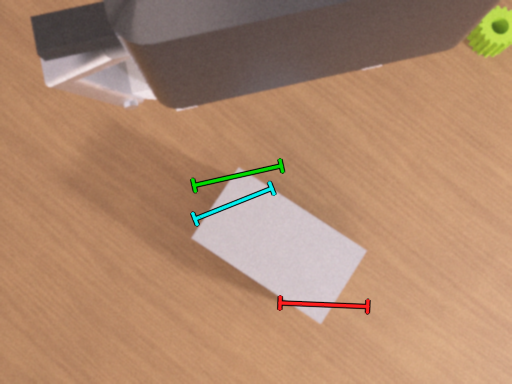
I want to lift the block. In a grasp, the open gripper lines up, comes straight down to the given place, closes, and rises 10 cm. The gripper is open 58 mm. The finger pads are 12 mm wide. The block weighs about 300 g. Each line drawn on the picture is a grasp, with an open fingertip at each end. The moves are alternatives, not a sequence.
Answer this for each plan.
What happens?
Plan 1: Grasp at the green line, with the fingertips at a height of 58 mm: It slips out as the fingers close.
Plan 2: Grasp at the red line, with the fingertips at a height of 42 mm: A finger hits the block on the way in.
